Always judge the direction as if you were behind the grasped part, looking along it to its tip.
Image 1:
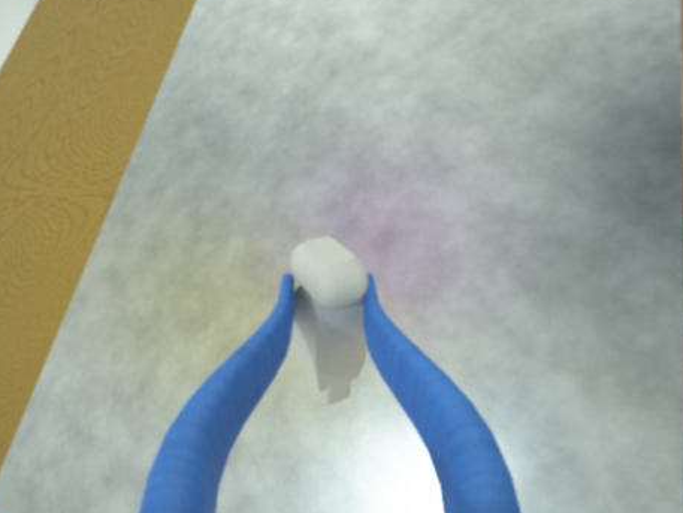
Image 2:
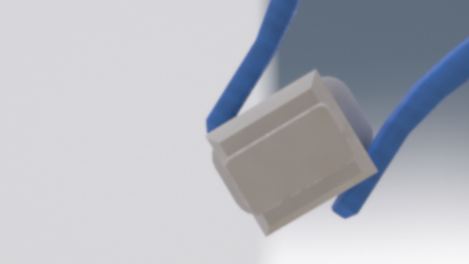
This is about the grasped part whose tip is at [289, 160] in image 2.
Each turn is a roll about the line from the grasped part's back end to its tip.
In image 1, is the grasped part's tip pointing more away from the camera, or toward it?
away
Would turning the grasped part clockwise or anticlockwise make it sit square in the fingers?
clockwise
